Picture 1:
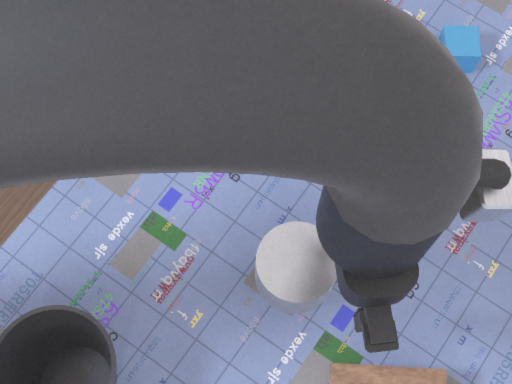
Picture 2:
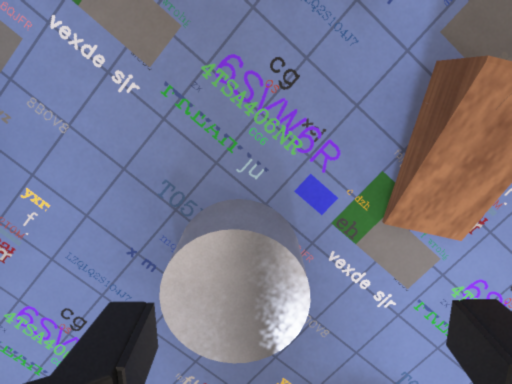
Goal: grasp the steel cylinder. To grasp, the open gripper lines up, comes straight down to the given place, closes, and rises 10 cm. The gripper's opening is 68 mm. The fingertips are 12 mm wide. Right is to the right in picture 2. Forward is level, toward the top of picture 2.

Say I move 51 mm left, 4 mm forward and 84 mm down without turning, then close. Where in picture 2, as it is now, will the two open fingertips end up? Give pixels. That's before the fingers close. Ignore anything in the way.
(88, 201) and (243, 200)

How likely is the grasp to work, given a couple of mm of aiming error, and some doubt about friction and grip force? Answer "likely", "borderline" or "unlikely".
unlikely

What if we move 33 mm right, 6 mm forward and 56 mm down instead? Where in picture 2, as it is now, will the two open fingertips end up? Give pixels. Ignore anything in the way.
(282, 219) and (468, 217)
